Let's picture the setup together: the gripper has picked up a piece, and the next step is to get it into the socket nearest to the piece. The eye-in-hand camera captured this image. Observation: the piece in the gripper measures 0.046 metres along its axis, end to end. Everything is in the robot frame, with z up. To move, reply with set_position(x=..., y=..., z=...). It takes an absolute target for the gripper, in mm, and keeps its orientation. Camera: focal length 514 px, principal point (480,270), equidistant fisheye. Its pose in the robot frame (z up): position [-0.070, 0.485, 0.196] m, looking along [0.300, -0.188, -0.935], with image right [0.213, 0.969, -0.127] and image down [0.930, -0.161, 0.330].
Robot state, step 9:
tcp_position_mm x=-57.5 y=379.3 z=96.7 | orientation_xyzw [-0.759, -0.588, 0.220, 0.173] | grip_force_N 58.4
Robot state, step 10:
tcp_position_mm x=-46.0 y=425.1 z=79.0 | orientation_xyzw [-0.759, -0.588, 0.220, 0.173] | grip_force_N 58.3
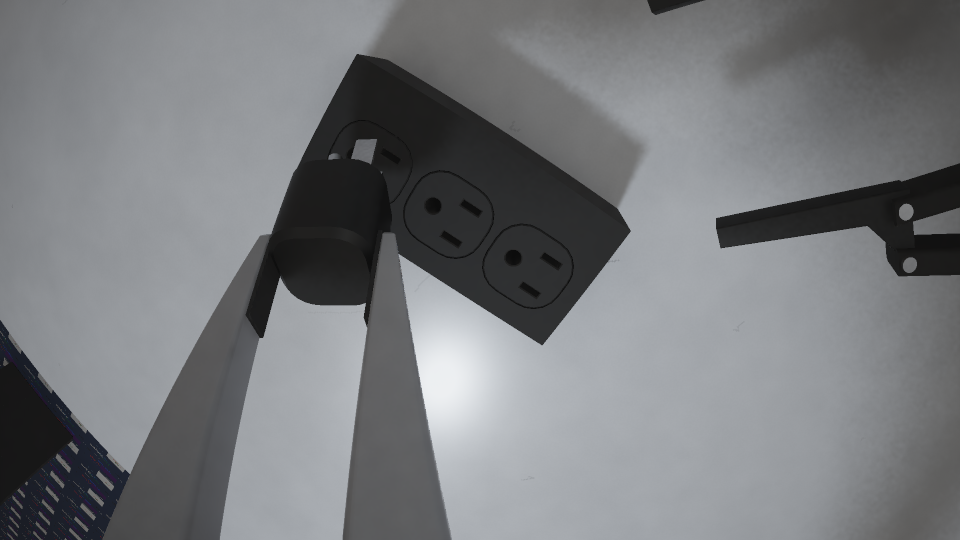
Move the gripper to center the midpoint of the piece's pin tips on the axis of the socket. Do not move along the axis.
set_position(x=-42.1, y=424.0, z=79.0)
